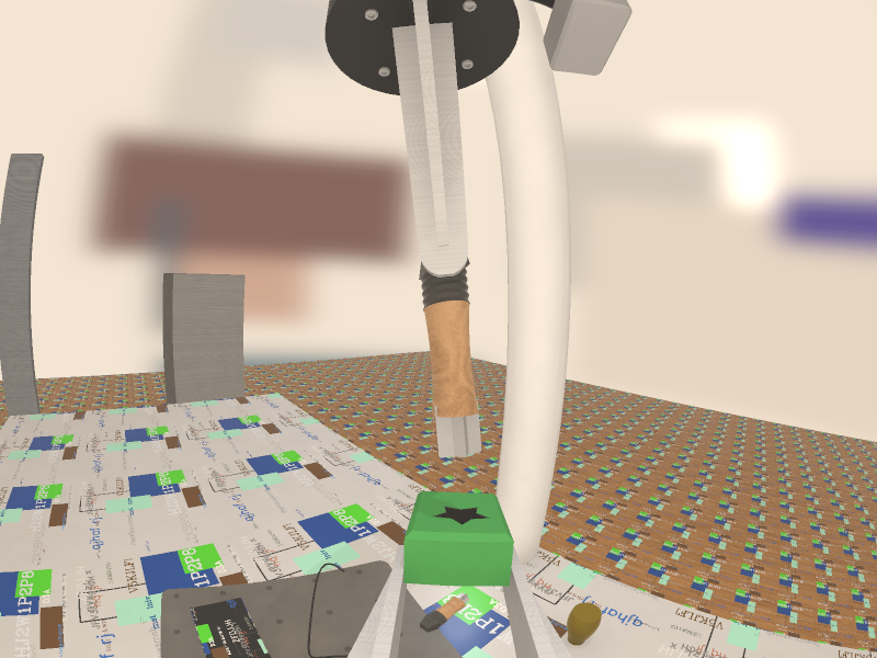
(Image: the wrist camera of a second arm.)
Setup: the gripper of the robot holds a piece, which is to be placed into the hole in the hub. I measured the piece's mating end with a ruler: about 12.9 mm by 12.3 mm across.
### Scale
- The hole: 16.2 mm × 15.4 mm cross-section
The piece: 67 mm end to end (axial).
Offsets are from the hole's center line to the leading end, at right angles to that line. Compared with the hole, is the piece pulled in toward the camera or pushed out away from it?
Pulled in
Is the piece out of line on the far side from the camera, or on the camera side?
On the camera side, 2.4 mm.
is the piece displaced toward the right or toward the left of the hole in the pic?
toward the left
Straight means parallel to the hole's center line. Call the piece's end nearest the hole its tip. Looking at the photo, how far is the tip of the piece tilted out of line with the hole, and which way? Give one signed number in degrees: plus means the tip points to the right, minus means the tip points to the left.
7°
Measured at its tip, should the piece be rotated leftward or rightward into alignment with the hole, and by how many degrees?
Leftward, 7°
